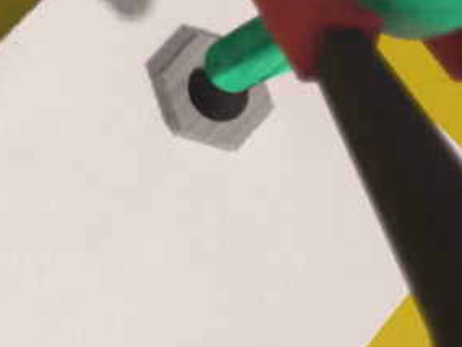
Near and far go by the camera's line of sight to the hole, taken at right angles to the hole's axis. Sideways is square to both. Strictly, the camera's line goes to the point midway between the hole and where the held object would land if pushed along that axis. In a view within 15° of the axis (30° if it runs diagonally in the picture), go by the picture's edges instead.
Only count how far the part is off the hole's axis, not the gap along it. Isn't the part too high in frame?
Yes
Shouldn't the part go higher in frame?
No
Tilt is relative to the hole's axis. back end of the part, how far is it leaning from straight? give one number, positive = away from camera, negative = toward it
-4°
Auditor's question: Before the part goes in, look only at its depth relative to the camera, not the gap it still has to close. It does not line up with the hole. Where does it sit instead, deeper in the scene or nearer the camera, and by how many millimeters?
Nearer the camera, 2 mm
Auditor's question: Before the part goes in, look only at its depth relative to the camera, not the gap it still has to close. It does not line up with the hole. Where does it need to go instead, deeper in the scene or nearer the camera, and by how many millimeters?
Deeper in the scene, 2 mm
